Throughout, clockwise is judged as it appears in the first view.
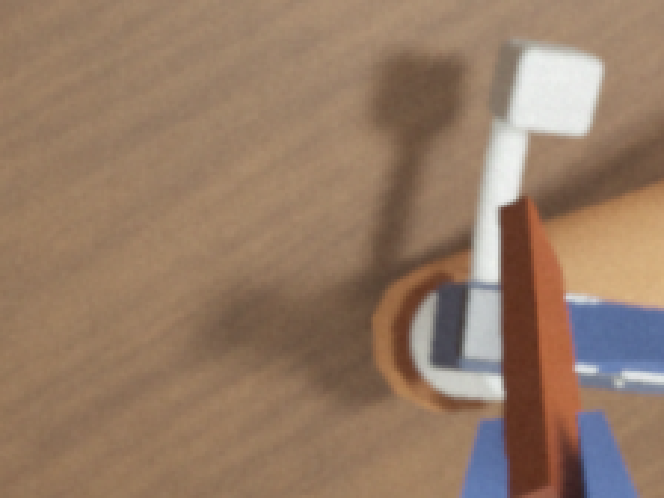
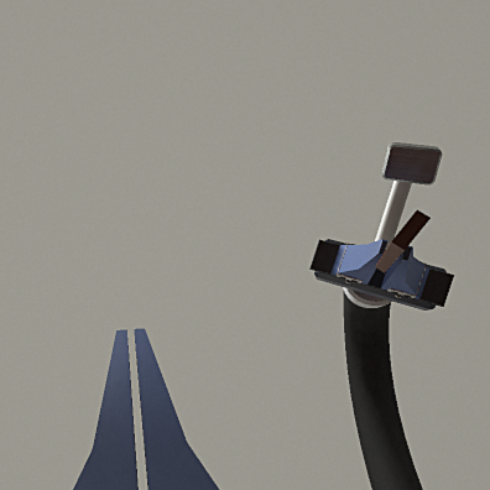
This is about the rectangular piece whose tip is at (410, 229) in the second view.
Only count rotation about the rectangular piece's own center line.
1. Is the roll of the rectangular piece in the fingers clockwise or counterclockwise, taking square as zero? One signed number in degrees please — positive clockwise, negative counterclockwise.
-19.4
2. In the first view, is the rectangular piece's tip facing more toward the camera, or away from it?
away
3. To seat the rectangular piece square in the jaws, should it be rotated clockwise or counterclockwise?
clockwise
